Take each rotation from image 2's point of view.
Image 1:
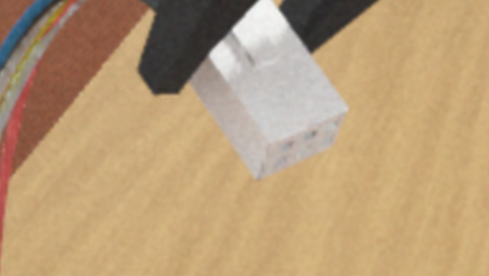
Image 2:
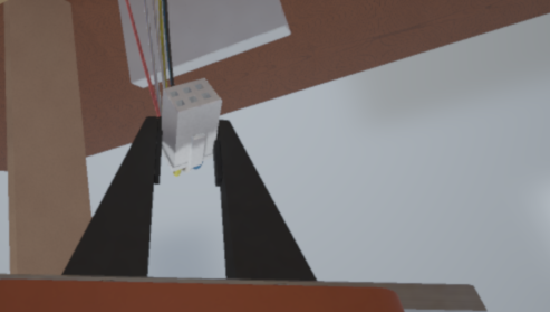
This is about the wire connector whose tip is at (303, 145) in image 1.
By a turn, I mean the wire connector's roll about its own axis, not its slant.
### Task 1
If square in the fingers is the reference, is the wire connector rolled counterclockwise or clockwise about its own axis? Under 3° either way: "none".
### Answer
Counterclockwise

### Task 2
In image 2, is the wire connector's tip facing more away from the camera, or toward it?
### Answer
Toward

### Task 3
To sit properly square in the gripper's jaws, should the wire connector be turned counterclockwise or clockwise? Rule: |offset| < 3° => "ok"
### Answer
Clockwise
